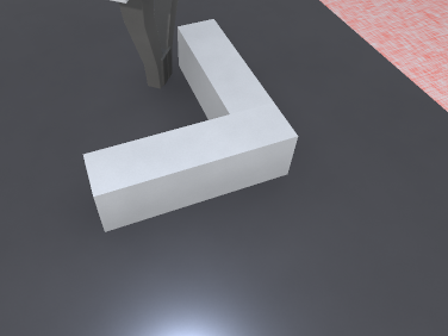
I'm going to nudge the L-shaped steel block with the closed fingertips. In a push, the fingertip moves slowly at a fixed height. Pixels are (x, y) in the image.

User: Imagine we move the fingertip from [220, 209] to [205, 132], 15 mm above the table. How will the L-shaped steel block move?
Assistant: It slides along with almost no turn.
